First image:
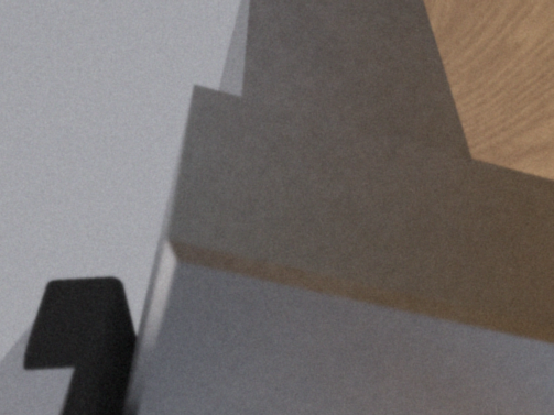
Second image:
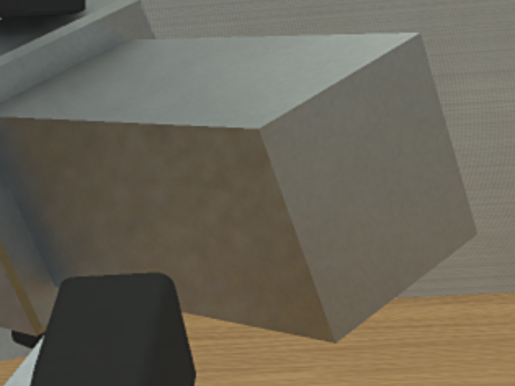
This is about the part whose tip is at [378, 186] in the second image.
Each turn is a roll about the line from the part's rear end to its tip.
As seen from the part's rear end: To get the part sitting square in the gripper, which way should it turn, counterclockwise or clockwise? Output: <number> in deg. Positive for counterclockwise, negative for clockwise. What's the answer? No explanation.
20
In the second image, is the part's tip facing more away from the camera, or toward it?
Toward
